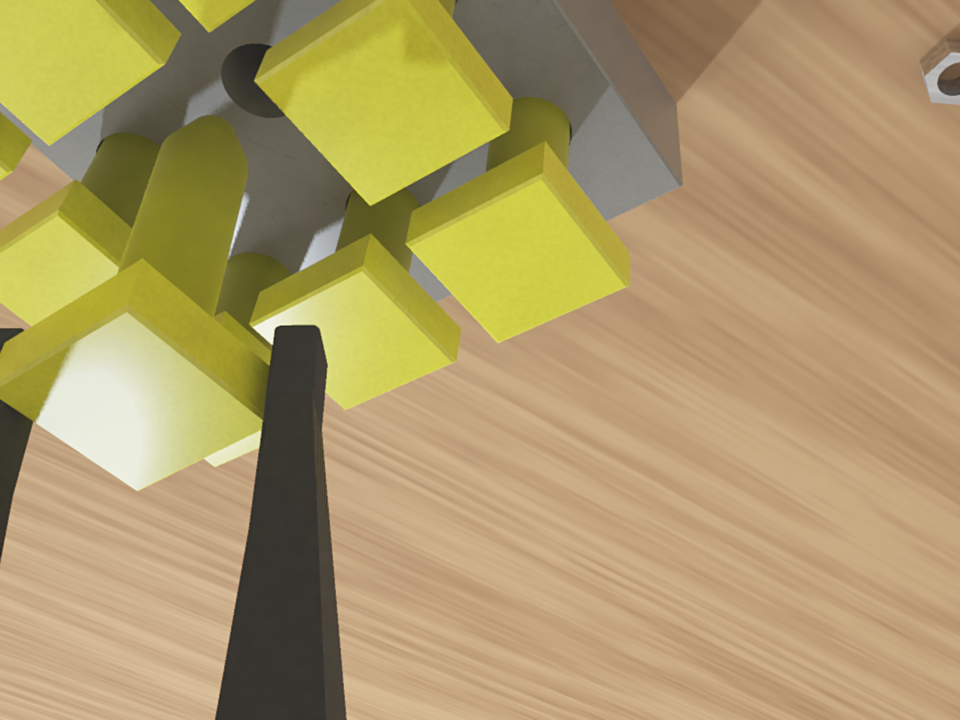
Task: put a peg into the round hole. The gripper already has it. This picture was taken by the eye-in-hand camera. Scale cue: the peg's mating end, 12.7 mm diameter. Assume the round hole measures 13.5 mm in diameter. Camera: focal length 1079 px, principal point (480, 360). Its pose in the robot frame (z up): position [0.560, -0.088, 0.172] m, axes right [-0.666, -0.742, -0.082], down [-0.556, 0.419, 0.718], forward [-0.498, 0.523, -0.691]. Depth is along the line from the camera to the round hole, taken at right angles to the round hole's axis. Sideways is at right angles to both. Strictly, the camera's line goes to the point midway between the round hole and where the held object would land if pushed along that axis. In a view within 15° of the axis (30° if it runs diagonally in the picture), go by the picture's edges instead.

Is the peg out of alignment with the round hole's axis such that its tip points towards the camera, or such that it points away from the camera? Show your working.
Tip at (213, 134)
50 mm back along its center line: (141, 379)
If it were straight, that would be at (104, 379)
The difference has a component of 11.8 px towards the camera
At about 5.35 px/mm, that's 11.8 / 5.35 = 2.2 mm
Its rear end leans asin(2.2 / 50) = 3° that way, so its tip points away from the camera
Final answer: Away
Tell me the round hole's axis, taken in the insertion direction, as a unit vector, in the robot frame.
[0.00, 0.00, -1.00]
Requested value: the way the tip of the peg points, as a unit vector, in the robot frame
[0.06, 0.07, -1.00]
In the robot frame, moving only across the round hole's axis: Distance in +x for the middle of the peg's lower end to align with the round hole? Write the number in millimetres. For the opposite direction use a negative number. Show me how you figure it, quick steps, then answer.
Move right ≈ 3.8 mm, along [-0.94, -0.35, 0.00]
Move away from the camera ≈ -1.7 mm, along [-0.35, 0.94, 0.00]
x: 3.8 × -0.94 + -1.7 × -0.35 = -3.0 mm
Final answer: -3.0
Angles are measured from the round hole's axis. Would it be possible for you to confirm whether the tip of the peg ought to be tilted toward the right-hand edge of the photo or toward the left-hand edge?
It ought to be tilted toward the right-hand edge.
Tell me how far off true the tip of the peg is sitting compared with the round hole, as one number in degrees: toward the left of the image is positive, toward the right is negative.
4°
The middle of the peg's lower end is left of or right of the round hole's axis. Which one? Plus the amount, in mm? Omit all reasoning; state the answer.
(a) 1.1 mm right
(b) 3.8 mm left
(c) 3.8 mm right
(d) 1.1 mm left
b
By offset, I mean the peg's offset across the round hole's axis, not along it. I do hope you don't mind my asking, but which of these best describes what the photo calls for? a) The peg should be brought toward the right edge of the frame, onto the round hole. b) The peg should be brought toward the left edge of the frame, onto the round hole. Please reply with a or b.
a
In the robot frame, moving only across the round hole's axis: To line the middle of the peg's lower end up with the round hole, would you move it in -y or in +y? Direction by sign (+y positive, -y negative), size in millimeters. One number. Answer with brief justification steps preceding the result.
Move right ≈ 3.8 mm, along [-0.94, -0.35, 0.00]
Move away from the camera ≈ -1.7 mm, along [-0.35, 0.94, 0.00]
y: 3.8 × -0.35 + -1.7 × 0.94 = -2.9 mm
Final answer: -2.9
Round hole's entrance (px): (263, 81)
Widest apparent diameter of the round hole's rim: 88 px
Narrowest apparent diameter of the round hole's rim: 70 px
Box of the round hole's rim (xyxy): [221, 43, 305, 117]
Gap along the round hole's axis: 15.2 mm
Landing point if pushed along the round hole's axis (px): (237, 79)
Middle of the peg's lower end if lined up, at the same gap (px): (240, 136)
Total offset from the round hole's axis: 4.2 mm
